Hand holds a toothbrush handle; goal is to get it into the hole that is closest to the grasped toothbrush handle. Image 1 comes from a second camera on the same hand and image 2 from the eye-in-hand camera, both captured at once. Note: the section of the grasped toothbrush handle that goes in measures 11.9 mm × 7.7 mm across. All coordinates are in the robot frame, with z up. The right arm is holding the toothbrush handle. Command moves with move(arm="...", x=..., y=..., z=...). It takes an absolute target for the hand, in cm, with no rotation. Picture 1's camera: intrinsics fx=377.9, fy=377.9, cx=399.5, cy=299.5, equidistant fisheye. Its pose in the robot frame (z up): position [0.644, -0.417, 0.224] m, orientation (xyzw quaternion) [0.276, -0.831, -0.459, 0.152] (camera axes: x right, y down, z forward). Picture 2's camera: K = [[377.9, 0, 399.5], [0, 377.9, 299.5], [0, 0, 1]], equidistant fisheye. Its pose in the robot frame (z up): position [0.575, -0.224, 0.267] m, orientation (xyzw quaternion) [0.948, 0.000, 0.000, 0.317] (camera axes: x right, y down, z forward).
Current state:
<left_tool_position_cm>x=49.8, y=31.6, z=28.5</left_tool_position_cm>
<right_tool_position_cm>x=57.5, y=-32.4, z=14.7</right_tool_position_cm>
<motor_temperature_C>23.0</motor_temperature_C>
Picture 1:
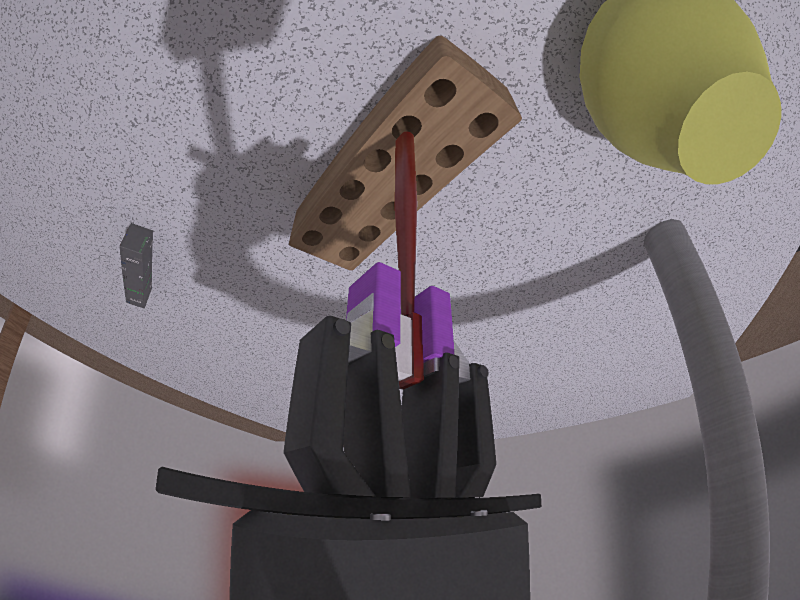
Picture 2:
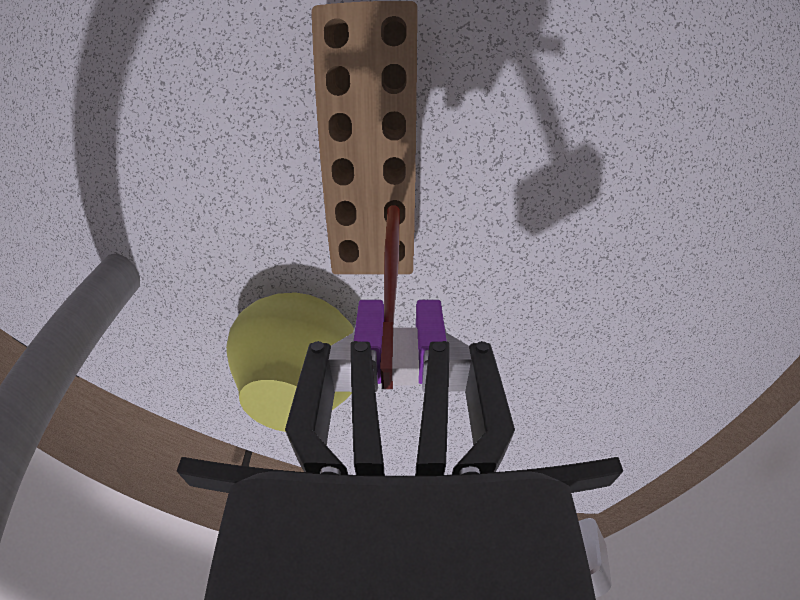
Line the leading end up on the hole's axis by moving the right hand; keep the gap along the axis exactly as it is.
move(arm="right", x=57.6, y=-32.7, z=14.7)
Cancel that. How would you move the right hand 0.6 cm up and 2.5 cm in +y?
move(arm="right", x=57.5, y=-29.9, z=15.3)
